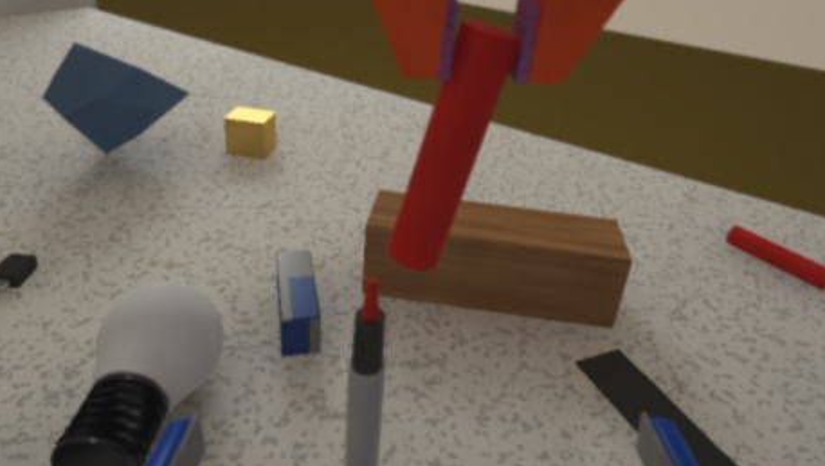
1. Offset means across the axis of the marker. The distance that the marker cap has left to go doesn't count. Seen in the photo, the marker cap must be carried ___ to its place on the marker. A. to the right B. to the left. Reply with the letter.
B
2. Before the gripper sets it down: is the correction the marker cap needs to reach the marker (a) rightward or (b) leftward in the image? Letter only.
b
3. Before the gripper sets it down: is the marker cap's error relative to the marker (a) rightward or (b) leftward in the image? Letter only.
a
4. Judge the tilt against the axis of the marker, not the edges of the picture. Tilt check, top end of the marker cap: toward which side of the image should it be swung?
Left
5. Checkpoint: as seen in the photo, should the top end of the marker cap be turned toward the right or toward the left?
left
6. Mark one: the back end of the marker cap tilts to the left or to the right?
right
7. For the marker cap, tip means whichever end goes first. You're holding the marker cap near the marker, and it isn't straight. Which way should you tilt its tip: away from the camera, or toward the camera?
away
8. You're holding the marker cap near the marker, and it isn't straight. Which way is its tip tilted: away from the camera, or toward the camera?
toward
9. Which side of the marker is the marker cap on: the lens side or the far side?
the far side
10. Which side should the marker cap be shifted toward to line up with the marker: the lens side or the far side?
the lens side
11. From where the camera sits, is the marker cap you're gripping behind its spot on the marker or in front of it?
Behind
